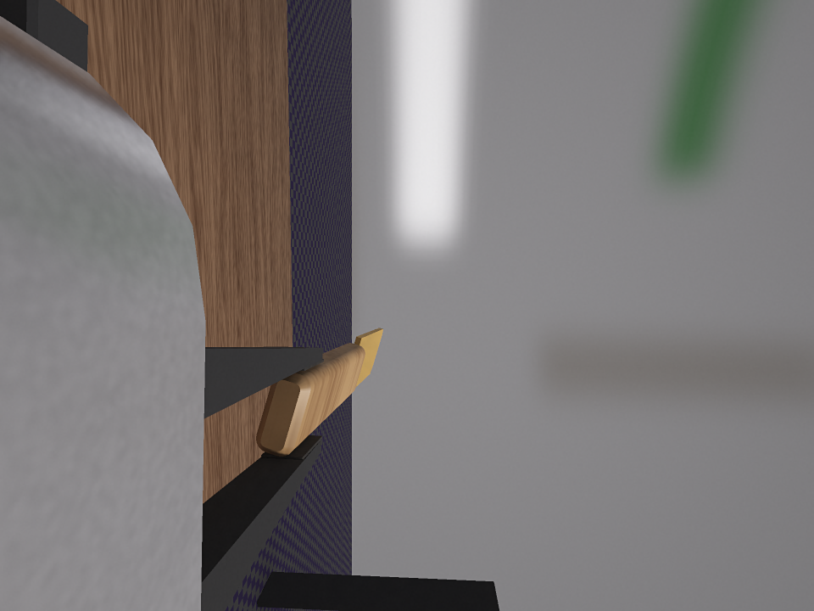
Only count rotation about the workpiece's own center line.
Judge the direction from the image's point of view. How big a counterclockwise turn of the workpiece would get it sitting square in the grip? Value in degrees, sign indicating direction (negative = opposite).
16
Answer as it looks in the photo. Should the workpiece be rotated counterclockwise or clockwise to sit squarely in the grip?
Counterclockwise
